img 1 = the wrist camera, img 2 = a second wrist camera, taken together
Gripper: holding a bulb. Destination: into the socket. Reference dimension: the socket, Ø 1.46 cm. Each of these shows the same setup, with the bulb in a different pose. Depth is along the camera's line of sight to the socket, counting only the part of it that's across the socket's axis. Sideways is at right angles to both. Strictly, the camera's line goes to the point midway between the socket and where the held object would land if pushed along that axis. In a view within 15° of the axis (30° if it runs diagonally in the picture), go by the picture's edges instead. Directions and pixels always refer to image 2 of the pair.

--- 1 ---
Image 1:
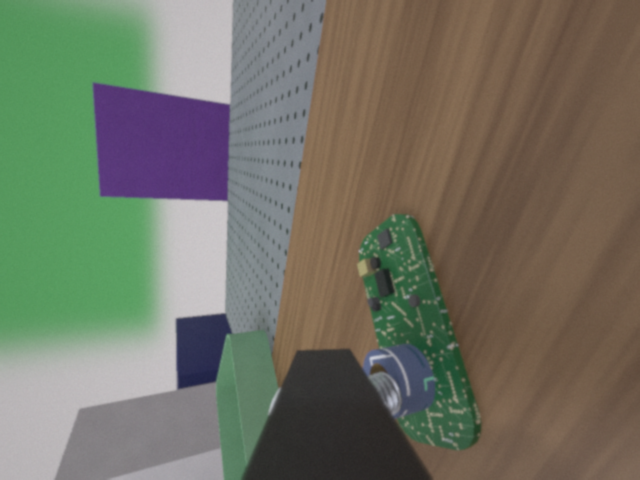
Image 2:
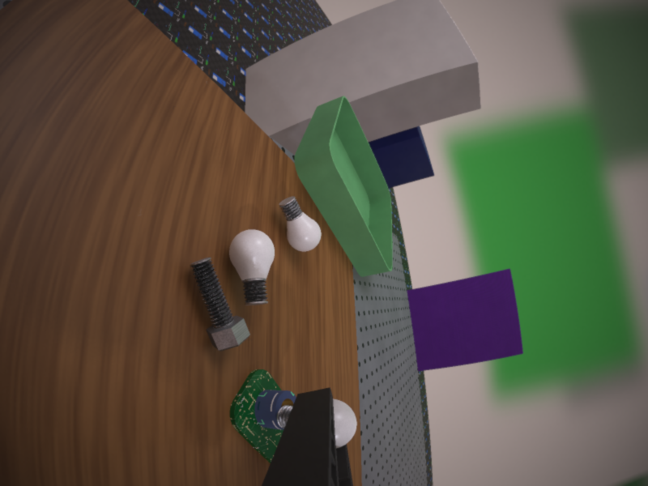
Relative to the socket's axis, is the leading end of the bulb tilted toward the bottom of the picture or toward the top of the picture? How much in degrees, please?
5 degrees up
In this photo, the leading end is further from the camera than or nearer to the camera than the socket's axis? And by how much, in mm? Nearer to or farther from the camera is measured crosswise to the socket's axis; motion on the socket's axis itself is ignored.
6 mm nearer
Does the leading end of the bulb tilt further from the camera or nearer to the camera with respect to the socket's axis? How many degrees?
6 degrees further
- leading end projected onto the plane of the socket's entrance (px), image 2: (281, 416)
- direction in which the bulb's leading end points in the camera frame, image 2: [-0.83, 0.20, 0.52]
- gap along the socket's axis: 2 mm

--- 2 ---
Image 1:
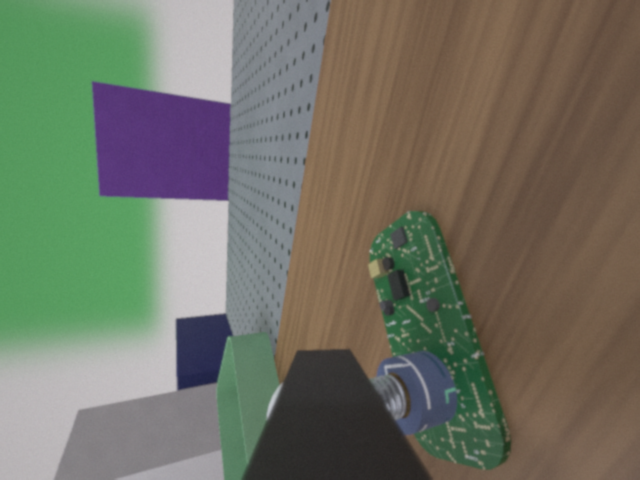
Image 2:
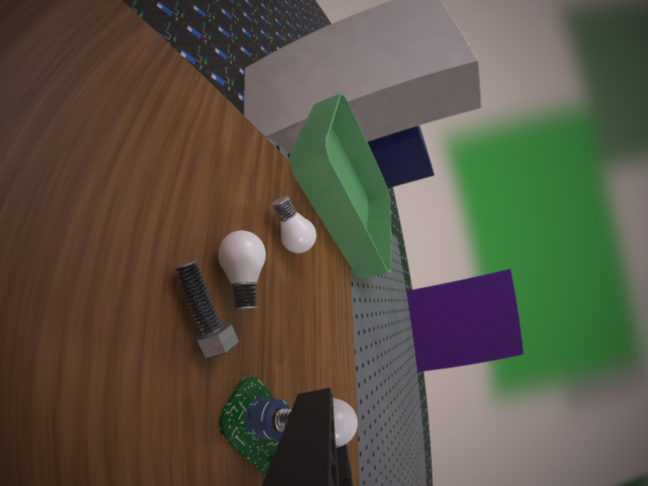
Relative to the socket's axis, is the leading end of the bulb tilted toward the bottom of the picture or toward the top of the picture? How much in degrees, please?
0 degrees
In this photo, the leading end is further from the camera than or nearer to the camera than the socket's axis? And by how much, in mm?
0 mm
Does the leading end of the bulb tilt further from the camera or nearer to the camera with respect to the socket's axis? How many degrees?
0 degrees
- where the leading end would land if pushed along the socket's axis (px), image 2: (279, 419)
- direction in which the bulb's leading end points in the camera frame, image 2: [-0.88, 0.22, 0.41]
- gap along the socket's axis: 1 mm

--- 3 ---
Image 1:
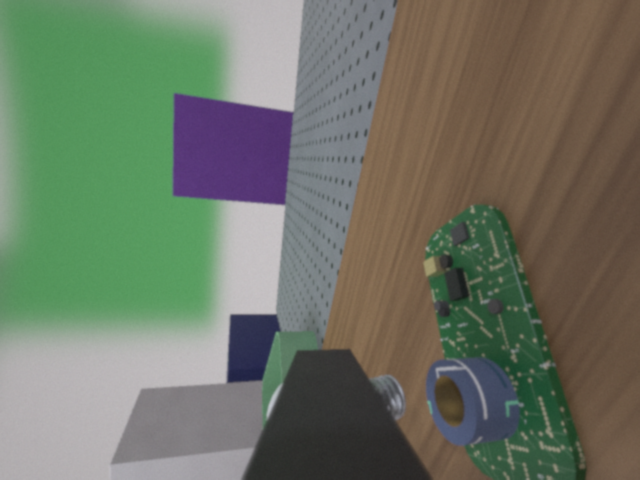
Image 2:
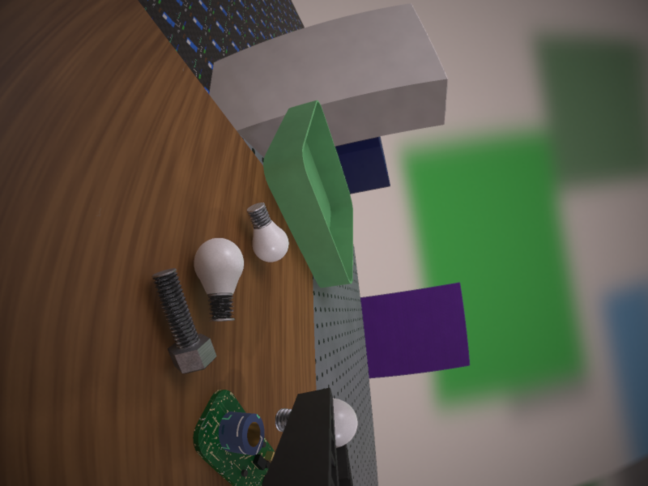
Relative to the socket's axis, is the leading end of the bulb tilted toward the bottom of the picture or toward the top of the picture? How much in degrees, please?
2 degrees up
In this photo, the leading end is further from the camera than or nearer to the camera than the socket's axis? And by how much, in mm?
8 mm further
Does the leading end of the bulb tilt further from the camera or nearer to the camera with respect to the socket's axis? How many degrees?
10 degrees further
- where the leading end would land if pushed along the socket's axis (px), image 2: (261, 418)
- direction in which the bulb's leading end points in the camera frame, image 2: [-0.88, 0.22, 0.41]
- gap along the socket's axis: 12 mm
